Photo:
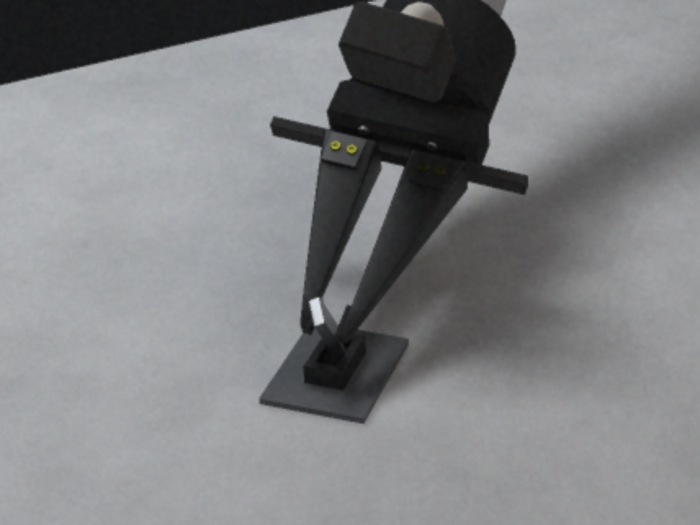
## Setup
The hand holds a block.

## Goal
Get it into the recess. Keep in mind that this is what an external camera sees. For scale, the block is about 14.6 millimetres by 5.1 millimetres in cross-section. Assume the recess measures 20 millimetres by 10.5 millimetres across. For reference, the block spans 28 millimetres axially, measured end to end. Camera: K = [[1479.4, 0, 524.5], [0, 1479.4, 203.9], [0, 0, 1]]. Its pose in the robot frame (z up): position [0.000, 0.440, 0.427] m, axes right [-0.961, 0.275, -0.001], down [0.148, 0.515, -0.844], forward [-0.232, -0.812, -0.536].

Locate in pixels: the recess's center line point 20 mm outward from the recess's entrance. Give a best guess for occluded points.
(331, 315)
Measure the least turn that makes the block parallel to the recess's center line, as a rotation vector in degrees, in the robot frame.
[18, -19, 0]
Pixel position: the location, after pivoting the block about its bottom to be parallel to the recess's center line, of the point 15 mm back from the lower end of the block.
(335, 315)
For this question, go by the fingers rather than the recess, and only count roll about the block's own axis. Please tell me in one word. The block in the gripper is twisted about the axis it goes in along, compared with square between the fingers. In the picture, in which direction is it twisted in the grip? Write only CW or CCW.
CCW
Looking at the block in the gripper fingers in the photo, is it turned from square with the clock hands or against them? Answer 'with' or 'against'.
against
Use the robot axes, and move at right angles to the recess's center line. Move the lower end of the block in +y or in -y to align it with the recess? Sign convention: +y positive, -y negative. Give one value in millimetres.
1.3
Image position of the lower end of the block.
(337, 342)
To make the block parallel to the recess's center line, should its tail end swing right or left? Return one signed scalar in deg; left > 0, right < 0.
-16
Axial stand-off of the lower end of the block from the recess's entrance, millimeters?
3.2 mm
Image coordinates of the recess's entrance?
(334, 350)
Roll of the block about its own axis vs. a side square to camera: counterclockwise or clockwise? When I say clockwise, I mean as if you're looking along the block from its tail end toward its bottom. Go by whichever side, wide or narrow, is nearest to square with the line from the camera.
clockwise
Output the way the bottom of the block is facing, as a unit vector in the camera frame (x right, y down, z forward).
[0.22, 0.56, 0.80]
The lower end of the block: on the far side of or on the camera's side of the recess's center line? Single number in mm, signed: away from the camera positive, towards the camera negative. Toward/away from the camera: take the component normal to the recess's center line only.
1.5
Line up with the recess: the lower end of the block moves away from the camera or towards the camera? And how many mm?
1.5 mm towards
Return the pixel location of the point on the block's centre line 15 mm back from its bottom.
(326, 326)
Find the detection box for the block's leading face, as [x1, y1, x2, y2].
[330, 329, 344, 356]
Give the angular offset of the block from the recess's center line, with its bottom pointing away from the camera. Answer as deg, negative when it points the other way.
21
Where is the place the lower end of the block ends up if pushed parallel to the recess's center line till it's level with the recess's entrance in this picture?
(338, 348)
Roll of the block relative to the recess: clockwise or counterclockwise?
counterclockwise
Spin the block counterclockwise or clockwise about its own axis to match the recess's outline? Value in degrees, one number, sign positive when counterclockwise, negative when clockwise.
-29
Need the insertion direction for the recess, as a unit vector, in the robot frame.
[0.00, 0.00, -1.00]
